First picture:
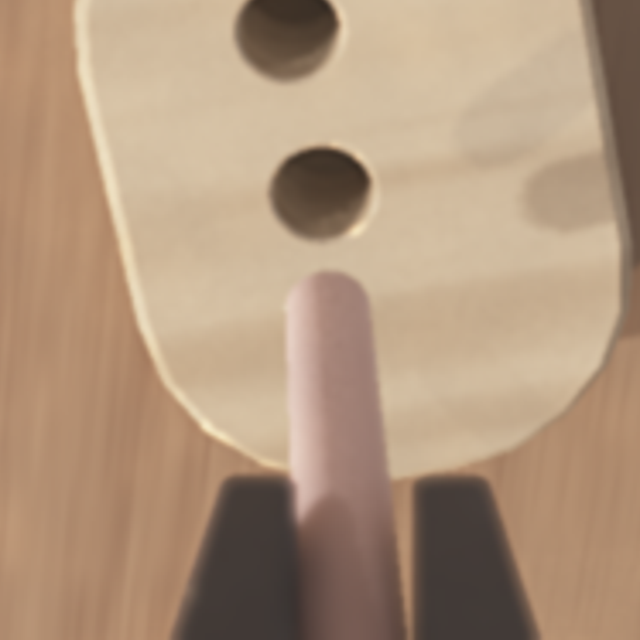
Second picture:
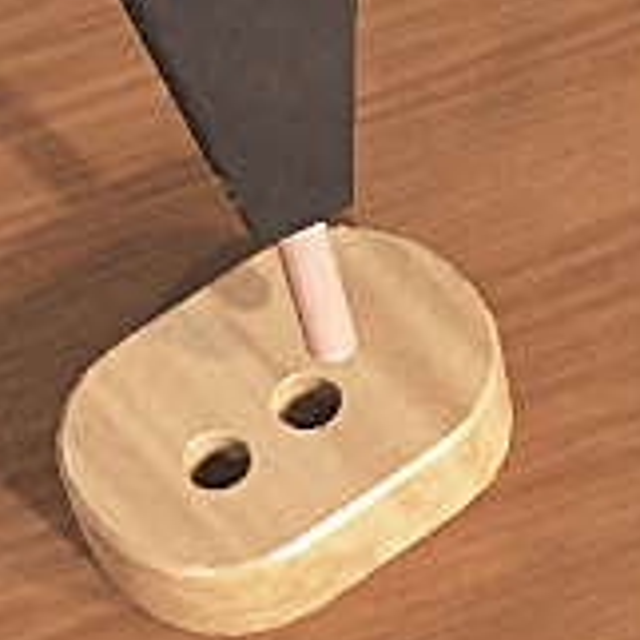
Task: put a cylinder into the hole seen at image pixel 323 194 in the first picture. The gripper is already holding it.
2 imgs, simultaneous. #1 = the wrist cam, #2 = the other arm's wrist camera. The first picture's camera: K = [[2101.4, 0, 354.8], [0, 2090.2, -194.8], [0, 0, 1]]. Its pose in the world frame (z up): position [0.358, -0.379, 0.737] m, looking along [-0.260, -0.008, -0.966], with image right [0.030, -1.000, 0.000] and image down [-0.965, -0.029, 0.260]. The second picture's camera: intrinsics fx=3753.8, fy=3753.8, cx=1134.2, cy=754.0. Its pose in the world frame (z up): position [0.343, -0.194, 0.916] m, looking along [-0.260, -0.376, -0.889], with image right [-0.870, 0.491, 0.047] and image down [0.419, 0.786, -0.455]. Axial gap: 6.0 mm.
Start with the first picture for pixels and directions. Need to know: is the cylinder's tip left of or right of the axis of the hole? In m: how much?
right, 0.0004 m

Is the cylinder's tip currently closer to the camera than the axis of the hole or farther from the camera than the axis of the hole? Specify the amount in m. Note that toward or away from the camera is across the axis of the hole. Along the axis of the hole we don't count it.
farther, 0.0035 m

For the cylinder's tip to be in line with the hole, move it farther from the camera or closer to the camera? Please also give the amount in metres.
closer, 0.0035 m

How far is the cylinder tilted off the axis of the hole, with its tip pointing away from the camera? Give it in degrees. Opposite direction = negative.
0

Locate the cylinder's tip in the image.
(328, 304)

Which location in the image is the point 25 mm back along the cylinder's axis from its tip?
(349, 602)

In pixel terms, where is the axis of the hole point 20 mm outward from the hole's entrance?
(316, 386)

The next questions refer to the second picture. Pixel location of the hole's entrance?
(307, 400)

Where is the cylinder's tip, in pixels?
(332, 344)

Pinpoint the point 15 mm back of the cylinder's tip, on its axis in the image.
(302, 239)

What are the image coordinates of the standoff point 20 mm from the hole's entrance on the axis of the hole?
(271, 271)

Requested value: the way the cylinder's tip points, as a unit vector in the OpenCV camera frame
[-0.02, 0.49, 0.87]

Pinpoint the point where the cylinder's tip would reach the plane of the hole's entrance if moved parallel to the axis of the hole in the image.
(341, 381)

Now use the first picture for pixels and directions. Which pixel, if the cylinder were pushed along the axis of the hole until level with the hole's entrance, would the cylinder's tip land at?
(329, 251)

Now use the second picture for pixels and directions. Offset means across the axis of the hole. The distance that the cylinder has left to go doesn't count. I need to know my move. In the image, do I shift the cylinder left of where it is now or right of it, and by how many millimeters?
Left of it, 3.3 mm

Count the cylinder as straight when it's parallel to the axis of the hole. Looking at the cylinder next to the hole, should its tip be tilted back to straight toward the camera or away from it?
Its tip should be tilted back away from the camera.

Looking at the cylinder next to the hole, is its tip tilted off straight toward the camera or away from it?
Its tip is tilted off toward the camera.
